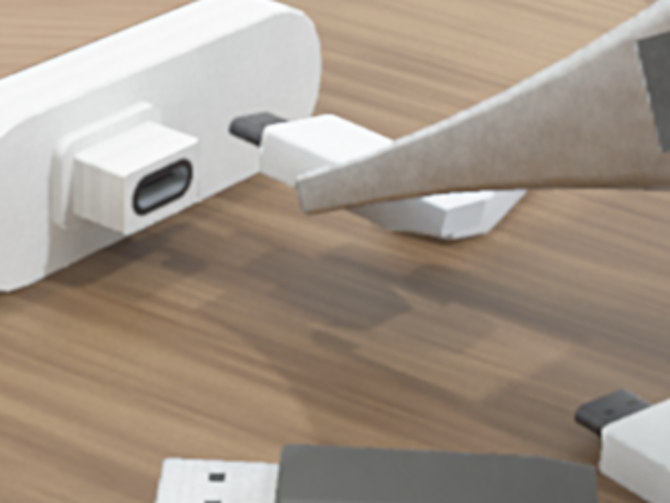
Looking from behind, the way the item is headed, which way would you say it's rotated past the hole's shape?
Clockwise.
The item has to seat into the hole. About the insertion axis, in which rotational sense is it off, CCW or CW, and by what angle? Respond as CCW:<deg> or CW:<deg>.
CW:11
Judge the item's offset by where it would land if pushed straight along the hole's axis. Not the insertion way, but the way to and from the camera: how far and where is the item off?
8.0 mm too far from the camera
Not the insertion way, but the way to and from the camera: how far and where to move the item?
8.0 mm closer to the camera
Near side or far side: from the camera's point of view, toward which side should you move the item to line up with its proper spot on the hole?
Near side
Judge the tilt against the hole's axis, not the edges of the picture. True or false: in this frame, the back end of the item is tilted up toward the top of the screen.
False
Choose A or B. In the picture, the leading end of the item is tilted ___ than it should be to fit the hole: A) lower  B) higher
B
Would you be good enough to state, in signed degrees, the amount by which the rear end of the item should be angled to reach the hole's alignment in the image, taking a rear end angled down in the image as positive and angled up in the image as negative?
-3°
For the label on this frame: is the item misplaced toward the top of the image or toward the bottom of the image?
Top
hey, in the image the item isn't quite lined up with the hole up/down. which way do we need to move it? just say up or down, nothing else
down
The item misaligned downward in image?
No
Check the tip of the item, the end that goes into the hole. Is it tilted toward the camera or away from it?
Toward the camera
